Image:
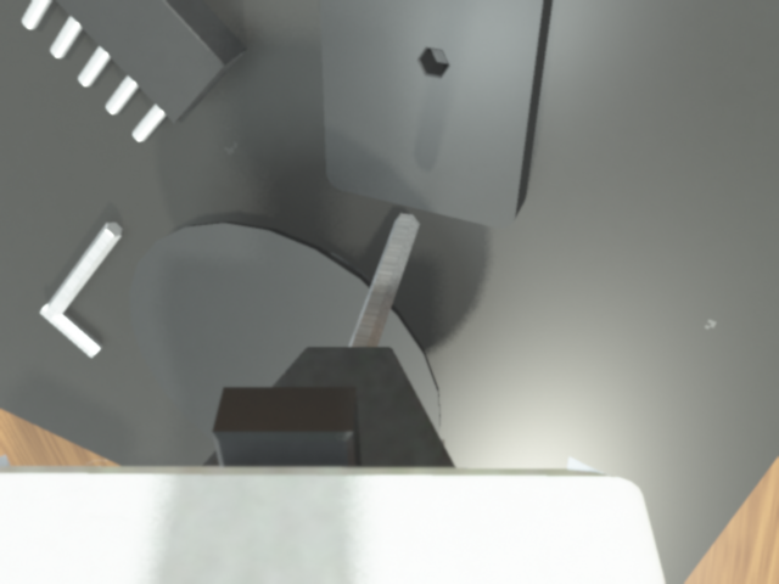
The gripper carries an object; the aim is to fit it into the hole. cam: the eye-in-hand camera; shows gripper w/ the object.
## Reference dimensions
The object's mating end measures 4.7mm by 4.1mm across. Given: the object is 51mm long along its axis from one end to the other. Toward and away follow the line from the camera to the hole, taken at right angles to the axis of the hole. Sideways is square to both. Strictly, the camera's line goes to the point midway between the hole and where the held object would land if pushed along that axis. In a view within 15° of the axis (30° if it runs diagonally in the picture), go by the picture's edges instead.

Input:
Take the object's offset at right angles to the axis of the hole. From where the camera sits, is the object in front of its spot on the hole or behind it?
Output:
behind

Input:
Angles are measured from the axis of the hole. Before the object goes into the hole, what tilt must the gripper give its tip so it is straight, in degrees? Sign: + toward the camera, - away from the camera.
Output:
-3°

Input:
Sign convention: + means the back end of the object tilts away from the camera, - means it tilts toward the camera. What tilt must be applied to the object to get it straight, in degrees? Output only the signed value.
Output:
-3

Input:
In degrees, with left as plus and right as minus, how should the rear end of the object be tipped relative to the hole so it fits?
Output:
+11°

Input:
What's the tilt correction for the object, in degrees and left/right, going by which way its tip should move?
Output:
11° right
